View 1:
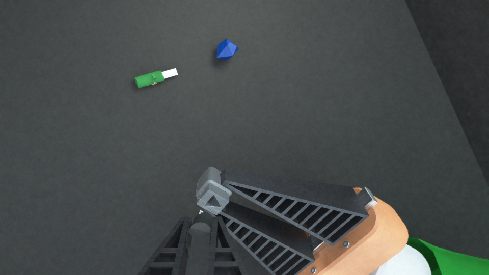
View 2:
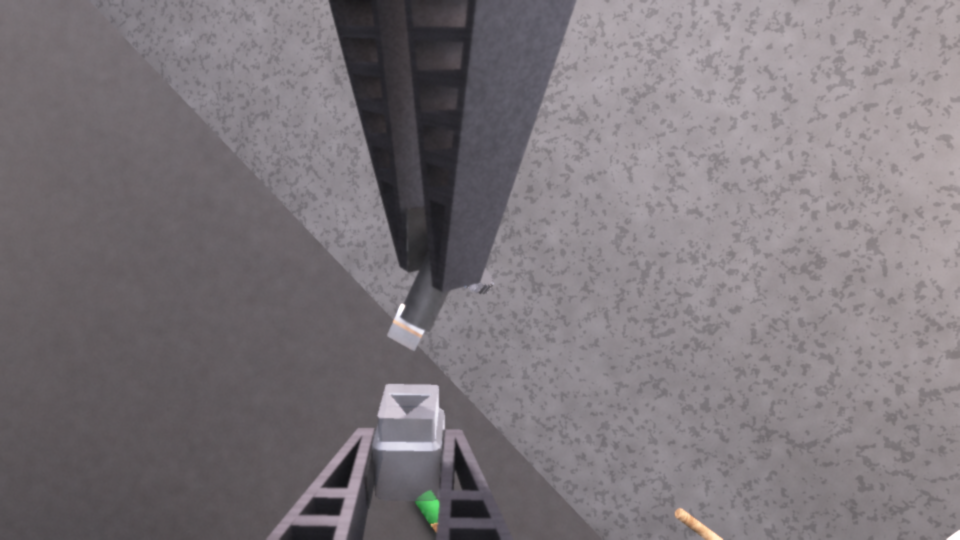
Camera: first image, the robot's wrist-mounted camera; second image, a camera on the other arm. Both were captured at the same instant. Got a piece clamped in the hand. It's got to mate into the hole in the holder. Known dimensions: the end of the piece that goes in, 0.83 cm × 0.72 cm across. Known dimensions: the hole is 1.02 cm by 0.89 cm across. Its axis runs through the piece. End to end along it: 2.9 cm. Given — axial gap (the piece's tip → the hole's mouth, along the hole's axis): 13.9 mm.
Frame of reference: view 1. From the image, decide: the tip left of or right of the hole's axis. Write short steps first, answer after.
Tip at (204, 217), hole at (212, 202)
Gap along the axis ≈ 13.9 mm
Pushed straight in, it lands at (206, 201)
Its miss has a component of 6.4 px left
Scale that way ≈ 1.67 px/mm
Offset = 6.4 / 1.67 = 3.8 mm
So: left

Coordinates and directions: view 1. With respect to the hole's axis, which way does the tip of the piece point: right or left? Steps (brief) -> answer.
Tip at (204, 217)
20 mm back along its center line: (201, 226)
If it were straight, that would be at (201, 244)
The difference has a component of 1.7 px left
At about 2.0 px/mm, that's 1.7 / 2.0 = 0.8 mm
Its tail end leans asin(0.8 / 20) = 2° that way, so its tip points right
So: right

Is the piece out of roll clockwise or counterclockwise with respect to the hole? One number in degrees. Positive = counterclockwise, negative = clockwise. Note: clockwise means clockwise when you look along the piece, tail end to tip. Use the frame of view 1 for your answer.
+36

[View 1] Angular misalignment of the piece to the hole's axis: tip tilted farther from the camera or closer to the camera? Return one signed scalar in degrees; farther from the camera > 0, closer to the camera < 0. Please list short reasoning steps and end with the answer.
If it were straight, the piece would be seen about 43° from end-on
It's seen about 13° from end-on
Its tail end leans 43 - 13 = 30° closer to the camera, so its tip points farther from the camera
So: +30
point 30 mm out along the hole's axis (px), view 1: (209, 240)
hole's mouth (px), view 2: (409, 400)
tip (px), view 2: (404, 343)
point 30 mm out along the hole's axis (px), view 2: (406, 288)
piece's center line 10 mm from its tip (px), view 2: (421, 306)
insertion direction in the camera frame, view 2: [-0.02, 0.94, 0.35]
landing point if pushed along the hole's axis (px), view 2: (405, 392)

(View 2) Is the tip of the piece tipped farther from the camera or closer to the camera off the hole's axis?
closer

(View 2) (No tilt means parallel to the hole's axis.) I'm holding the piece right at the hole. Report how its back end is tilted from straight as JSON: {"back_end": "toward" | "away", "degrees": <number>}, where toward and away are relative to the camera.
{"back_end": "away", "degrees": 15}
